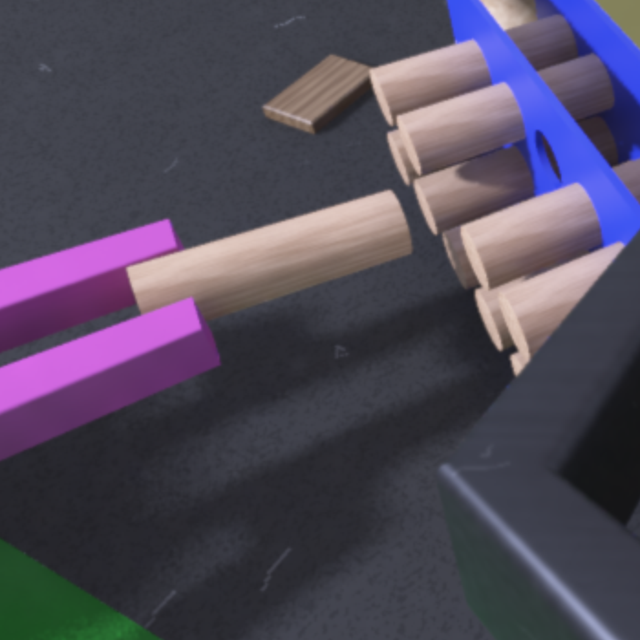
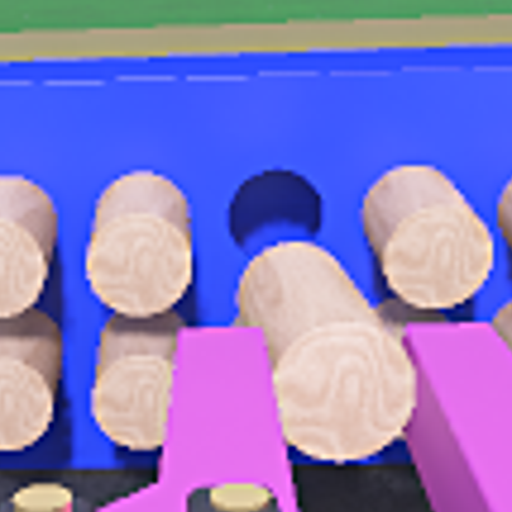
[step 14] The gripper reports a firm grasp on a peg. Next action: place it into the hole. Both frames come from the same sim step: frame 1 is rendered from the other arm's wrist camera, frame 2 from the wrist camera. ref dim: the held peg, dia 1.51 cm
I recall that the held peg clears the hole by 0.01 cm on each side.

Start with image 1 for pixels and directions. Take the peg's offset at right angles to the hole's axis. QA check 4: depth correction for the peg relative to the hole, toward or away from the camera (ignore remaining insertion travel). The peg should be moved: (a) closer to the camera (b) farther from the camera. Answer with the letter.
a
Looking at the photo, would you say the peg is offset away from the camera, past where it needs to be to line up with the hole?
Yes
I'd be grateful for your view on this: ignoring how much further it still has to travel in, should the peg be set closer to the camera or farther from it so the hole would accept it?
closer
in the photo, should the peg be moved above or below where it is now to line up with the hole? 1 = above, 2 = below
1
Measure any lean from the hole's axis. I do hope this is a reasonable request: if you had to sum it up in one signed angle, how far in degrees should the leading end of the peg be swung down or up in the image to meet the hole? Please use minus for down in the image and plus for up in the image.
+3°
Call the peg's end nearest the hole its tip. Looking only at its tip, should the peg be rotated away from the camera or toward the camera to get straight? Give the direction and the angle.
Toward the camera, 5°
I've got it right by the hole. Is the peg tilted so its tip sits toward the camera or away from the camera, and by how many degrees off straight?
Tip away from the camera, 5°
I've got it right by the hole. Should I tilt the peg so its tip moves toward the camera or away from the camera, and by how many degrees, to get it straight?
Tip toward the camera, 5°
